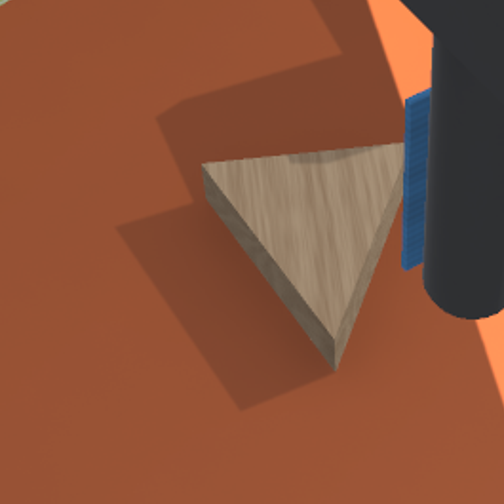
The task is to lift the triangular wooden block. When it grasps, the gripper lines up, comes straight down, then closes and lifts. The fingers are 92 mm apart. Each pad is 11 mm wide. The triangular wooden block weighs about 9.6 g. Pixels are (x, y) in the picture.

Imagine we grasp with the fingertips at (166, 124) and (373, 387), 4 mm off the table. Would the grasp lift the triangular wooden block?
Yes
